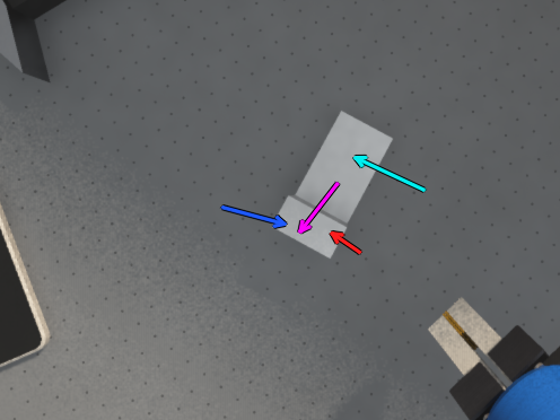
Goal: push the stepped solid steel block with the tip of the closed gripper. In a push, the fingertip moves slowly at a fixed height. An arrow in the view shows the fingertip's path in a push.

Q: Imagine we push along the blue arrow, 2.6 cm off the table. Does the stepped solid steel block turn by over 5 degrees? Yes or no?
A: Yes
